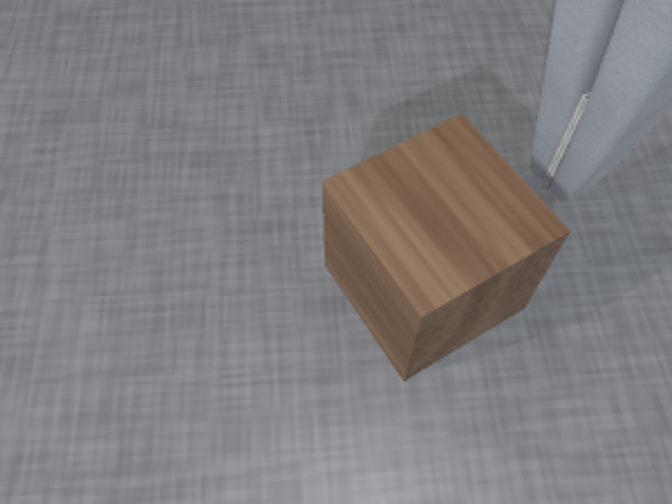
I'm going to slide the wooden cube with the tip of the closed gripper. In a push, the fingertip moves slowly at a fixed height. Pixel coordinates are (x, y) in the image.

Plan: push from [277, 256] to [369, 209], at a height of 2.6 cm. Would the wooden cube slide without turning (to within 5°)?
No
